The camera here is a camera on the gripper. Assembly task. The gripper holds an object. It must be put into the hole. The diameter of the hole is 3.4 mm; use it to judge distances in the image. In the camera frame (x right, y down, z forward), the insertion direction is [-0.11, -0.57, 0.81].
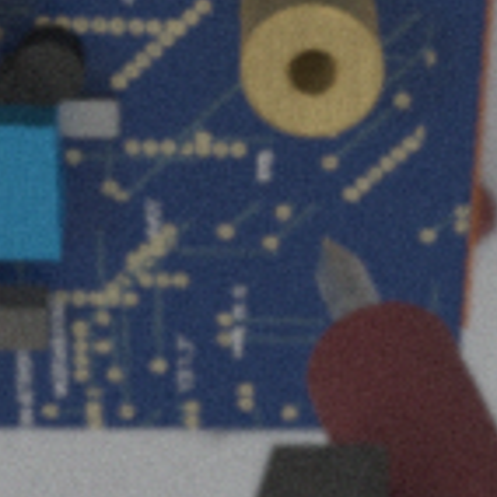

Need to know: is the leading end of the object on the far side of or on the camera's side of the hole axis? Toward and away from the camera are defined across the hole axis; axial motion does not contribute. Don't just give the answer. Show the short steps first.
Tip at (325, 241), hole at (312, 74)
Gap along the axis ≈ 13.2 mm
Pushed straight in, it lands at (318, 150)
Its miss has a component of 75.6 px away from the camera
Scale that way ≈ 13.55 px/mm
Offset = 75.6 / 13.55 = 5.6 mm
So: Far side
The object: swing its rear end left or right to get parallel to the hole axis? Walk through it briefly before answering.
Tip at (325, 241)
20 mm back along its center line: (398, 404)
If it were straight, that would be at (338, 409)
The difference has a component of 60.0 px right
At about 17.75 px/mm, that's 60.0 / 17.75 = 3.4 mm
Its rear end leans asin(3.4 / 20) = 10° that way, so its tip points left
So: Left
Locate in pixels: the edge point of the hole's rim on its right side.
(337, 73)
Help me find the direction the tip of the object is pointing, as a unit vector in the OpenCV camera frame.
[-0.28, -0.55, 0.79]
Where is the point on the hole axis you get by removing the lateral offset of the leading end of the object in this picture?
(319, 161)
